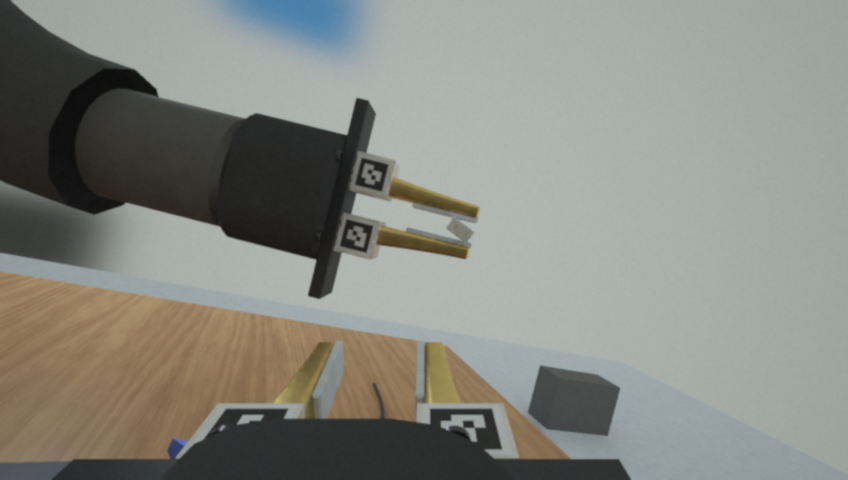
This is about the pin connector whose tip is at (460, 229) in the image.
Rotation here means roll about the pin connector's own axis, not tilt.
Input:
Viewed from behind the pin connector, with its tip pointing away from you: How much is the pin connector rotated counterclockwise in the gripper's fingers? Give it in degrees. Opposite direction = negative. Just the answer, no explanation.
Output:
22
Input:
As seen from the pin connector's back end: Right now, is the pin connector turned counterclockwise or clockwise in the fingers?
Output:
Counterclockwise
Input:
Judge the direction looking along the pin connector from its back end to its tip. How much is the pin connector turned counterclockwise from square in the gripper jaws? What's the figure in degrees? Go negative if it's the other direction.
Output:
22
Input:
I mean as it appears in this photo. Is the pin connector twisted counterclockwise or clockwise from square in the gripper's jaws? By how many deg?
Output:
22° clockwise
